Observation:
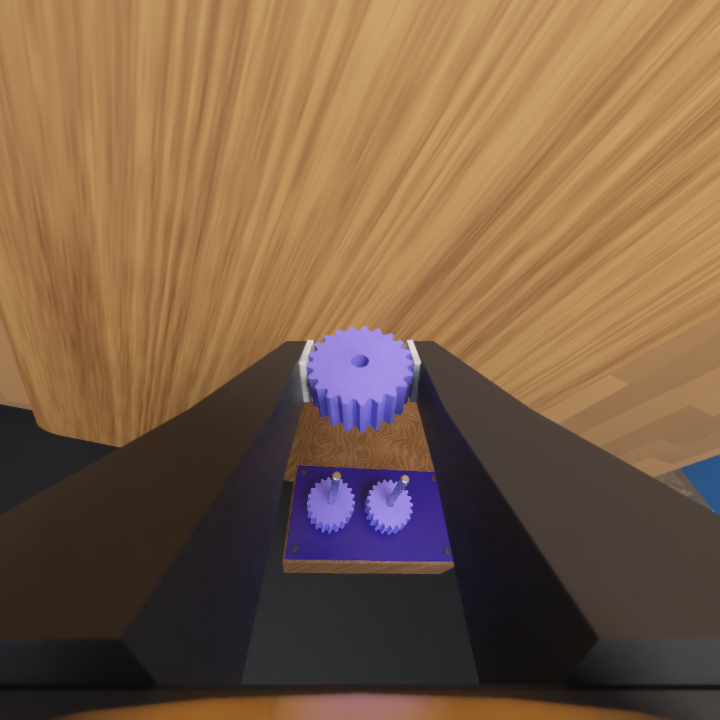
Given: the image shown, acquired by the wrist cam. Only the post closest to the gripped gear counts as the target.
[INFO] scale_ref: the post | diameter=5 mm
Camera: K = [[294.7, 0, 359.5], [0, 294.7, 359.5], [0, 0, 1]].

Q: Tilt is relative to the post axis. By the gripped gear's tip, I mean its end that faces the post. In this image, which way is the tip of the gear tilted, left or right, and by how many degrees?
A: Right, 8.2 degrees

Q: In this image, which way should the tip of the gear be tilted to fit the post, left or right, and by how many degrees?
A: Left, 8.2 degrees

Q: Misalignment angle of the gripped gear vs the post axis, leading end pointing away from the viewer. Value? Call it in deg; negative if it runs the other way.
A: 1.8

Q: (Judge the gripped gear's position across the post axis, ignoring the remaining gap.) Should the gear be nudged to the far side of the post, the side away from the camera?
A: Yes
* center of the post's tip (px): (336, 475)
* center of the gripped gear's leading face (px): (360, 389)
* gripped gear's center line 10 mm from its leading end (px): (360, 368)
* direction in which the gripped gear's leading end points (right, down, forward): [0.00, 0.69, 0.72]
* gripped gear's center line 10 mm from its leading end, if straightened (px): (364, 368)
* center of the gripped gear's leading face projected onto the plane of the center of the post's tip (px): (336, 490)
